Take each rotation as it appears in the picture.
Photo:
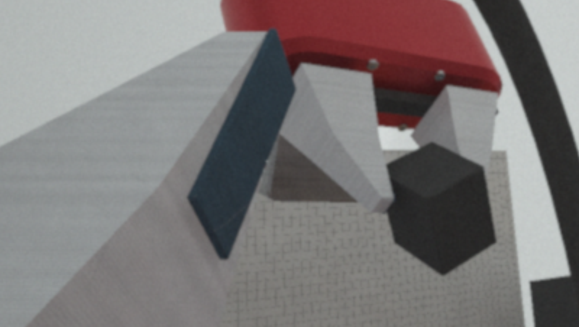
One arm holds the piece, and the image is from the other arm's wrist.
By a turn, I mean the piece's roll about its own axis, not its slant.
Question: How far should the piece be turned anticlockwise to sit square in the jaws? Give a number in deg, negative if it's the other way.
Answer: -28
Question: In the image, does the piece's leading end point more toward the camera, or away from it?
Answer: Toward
